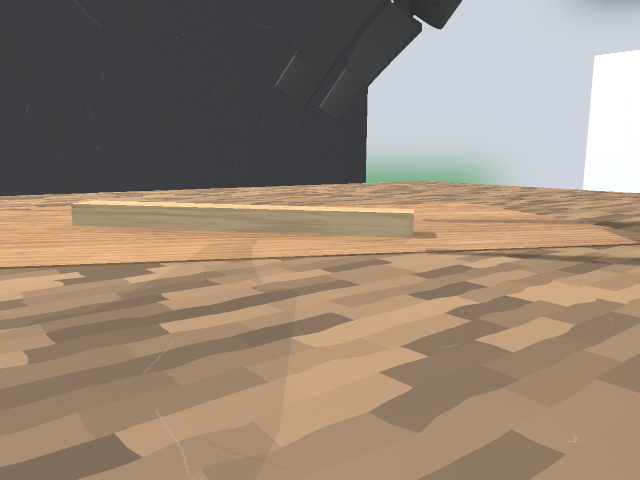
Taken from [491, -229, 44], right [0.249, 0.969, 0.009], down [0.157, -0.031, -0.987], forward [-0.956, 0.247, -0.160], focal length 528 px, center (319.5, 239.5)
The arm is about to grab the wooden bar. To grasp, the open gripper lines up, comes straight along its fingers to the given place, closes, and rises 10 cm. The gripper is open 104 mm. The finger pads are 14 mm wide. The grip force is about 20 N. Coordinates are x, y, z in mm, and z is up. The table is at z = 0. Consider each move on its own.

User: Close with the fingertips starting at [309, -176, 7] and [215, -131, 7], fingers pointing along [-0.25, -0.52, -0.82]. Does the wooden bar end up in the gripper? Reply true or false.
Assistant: false

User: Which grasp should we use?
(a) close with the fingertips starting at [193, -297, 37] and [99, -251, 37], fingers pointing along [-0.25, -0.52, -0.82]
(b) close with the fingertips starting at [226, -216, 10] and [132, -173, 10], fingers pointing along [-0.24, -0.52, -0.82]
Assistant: (b)

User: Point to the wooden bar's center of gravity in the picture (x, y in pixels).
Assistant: [239, 217]

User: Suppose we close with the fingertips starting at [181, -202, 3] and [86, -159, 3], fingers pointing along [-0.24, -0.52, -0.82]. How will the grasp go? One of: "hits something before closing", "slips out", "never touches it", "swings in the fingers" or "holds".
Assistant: hits something before closing

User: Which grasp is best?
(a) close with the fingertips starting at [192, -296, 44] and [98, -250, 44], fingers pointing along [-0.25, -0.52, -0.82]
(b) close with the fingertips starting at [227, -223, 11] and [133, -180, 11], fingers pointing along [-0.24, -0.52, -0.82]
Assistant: (b)

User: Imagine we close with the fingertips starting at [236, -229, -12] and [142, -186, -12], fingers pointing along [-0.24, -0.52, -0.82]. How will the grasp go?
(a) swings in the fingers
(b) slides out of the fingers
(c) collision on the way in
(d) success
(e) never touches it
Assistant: c
